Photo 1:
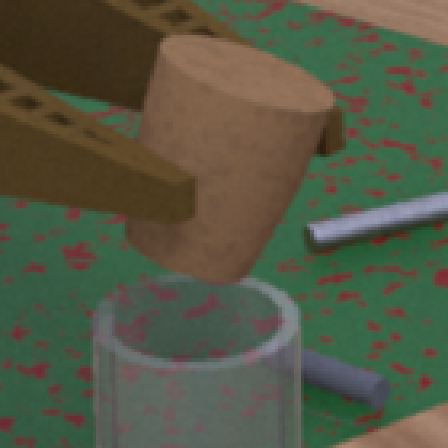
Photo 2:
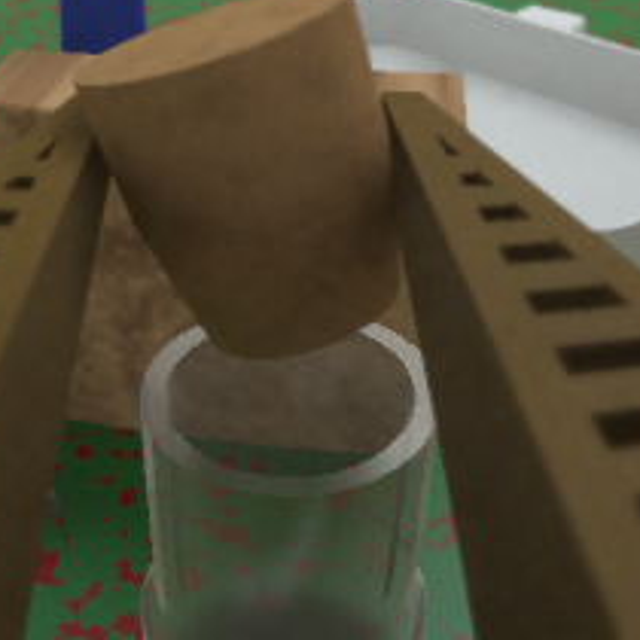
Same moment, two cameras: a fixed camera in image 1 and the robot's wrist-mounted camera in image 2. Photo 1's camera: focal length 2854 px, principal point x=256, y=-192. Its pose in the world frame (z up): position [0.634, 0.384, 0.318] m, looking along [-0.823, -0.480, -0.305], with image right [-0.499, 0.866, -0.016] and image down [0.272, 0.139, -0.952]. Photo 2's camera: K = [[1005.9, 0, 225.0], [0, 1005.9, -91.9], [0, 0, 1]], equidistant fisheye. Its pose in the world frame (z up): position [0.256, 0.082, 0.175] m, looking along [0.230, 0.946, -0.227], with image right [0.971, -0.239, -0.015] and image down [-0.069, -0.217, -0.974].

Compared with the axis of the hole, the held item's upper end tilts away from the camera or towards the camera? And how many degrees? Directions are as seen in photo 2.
Away, 9°
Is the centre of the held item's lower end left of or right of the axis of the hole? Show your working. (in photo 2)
Bottom at x=304, y=305, hole at x=290, y=391
Gap along the axis ≈ 12.4 mm
Pushed straight in, it lands at x=302, y=392
Its miss has a component of 11.8 px right
Scale that way ≈ 8.98 px/mm
Offset = 11.8 / 8.98 = 1.3 mm
Answer: Right
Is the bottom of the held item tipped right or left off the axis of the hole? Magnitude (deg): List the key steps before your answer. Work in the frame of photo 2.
Bottom at x=304, y=305
30 mm back along its center line: x=214, y=43
If it were straight, that would be at x=309, y=42
The difference has a component of 96.8 px left
At about 10.42 px/mm, that's 96.8 / 10.42 = 9.3 mm
Its upper end leans asin(9.3 / 30) = 18° that way, so its bottom points right
Answer: Right, 18°
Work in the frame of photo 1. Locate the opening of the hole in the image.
x=195, y=319
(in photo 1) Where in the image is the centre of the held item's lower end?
x=187, y=251
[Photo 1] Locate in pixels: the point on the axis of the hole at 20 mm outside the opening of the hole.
x=193, y=206
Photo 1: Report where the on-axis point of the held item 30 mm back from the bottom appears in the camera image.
x=245, y=80
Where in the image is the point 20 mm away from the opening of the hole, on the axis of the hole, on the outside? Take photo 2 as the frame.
x=293, y=244
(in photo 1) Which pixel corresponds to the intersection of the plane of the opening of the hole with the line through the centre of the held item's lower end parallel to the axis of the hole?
x=188, y=321
